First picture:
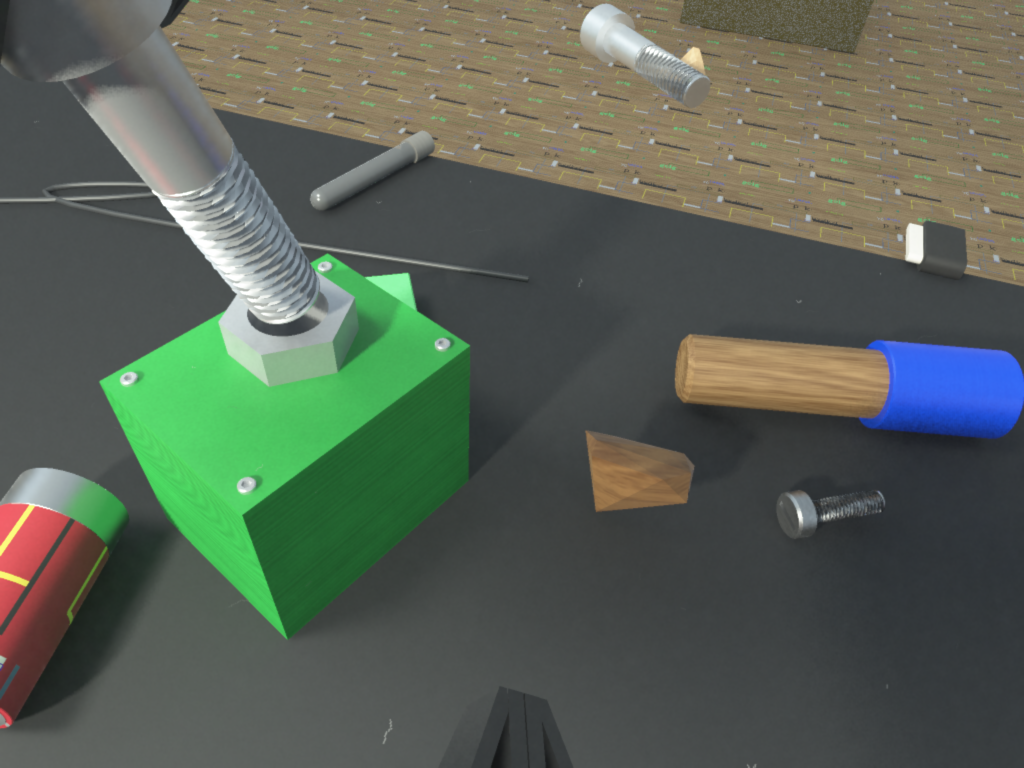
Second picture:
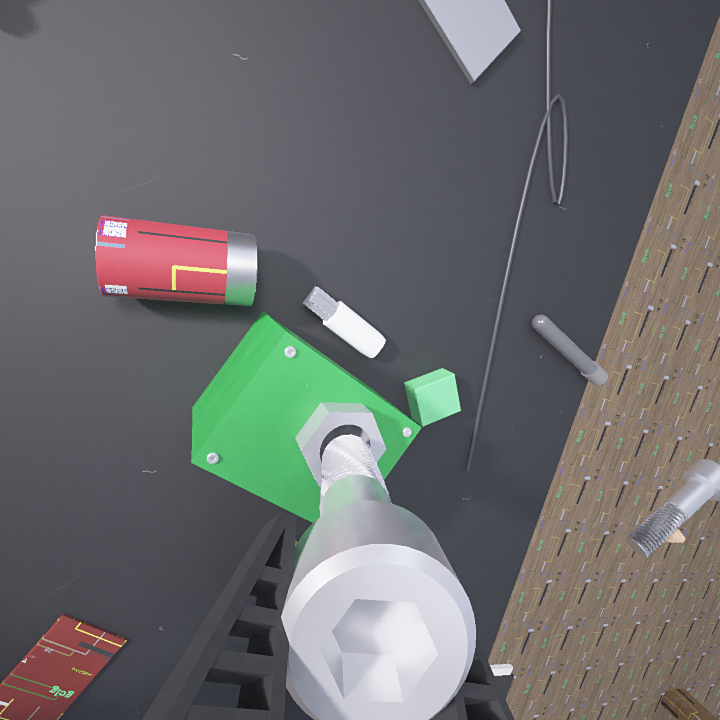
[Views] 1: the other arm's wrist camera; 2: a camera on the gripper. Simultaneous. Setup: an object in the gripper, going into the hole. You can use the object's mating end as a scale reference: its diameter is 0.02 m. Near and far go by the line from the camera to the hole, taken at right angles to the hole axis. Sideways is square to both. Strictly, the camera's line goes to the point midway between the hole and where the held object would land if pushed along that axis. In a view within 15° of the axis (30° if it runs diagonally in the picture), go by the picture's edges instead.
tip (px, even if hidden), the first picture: (285, 294)
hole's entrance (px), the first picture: (288, 309)
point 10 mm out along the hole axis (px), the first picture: (281, 280)
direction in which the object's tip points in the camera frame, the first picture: [0.15, 0.47, 0.87]
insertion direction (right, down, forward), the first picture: [-0.05, 0.69, 0.72]
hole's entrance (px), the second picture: (345, 449)
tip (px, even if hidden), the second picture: (347, 459)
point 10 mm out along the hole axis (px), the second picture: (353, 460)
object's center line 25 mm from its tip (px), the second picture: (351, 480)
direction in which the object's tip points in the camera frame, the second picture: [-0.08, -0.05, 1.00]
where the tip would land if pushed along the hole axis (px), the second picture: (342, 451)
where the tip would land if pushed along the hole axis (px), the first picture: (289, 312)
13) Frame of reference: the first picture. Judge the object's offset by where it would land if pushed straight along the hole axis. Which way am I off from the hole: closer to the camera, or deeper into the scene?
Closer to the camera.
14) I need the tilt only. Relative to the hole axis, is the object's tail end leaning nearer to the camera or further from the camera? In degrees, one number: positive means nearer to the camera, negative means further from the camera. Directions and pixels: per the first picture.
+11
